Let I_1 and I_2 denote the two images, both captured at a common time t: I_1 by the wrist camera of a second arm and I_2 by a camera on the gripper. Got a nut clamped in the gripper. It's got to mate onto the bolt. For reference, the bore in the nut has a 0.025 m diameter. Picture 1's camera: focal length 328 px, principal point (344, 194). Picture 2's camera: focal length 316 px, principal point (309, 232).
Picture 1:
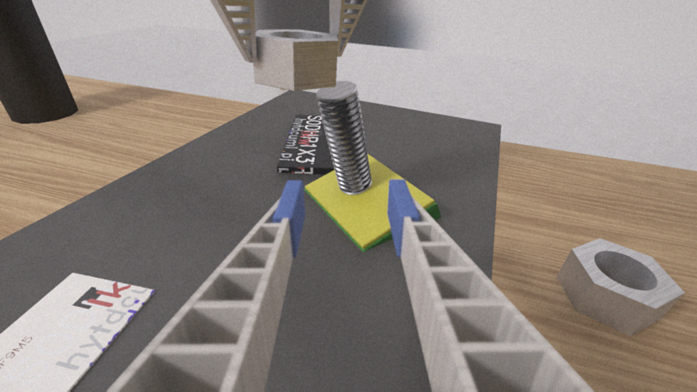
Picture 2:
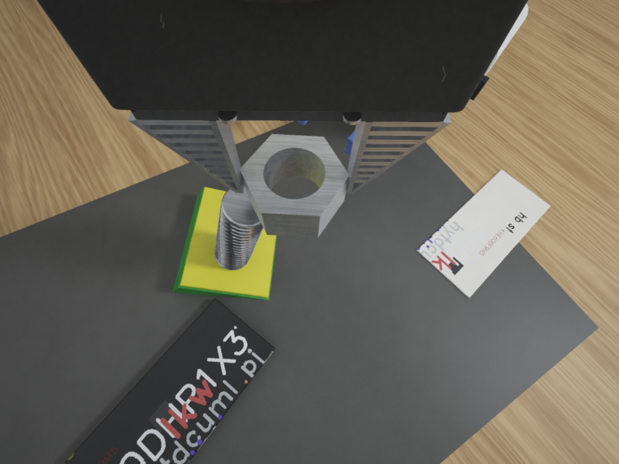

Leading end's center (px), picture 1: (297, 79)
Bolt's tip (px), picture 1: (336, 89)
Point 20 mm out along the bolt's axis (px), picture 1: (328, 53)
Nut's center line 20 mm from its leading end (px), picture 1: (296, 35)
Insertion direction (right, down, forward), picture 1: [0.17, 0.73, 0.66]
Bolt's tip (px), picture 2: (246, 204)
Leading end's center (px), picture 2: (295, 198)
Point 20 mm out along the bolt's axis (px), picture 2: (252, 182)
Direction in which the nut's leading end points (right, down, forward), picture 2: [-0.02, 0.42, 0.91]
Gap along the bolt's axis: 14.0 mm
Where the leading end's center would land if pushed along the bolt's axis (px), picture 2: (288, 212)
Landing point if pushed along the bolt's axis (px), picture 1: (304, 104)
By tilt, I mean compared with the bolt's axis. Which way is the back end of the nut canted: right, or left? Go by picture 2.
It's canted left.
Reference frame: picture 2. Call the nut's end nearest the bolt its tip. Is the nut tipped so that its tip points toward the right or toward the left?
Its tip points toward the right.
